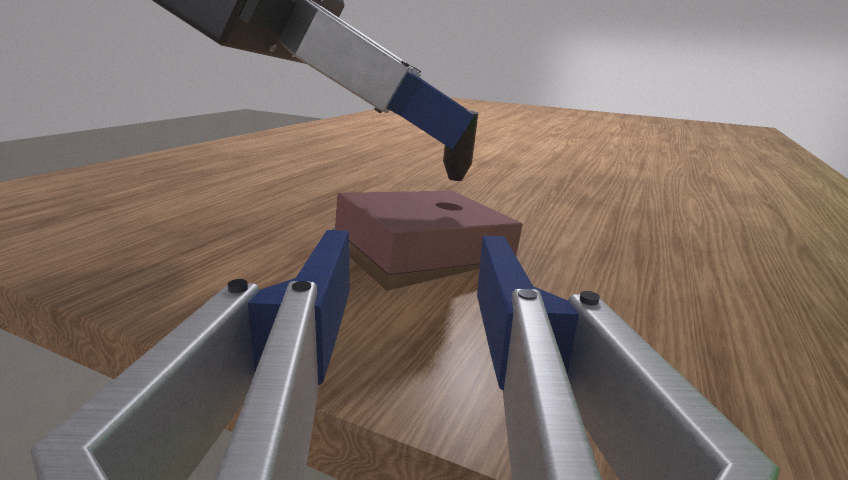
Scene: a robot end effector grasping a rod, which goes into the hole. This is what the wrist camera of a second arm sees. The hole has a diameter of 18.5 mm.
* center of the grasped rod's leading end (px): (455, 179)
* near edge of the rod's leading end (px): (455, 180)
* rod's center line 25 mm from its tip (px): (460, 139)
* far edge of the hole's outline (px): (449, 203)
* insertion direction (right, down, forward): [-0.13, 0.94, 0.32]
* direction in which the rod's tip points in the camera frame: [-0.09, 0.92, 0.37]
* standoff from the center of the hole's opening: 20.6 mm
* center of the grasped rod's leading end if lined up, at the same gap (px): (453, 176)
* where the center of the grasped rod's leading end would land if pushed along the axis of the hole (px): (450, 210)
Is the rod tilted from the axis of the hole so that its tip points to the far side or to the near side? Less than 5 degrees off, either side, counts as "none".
none
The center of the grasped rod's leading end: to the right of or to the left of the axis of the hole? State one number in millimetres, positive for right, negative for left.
1.3
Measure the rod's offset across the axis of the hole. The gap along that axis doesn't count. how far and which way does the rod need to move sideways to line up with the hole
1.3 mm left
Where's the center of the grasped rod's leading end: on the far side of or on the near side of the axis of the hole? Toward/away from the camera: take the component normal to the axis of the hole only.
near side
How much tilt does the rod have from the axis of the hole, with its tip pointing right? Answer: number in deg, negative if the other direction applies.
2
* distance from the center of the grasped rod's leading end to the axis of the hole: 9.2 mm
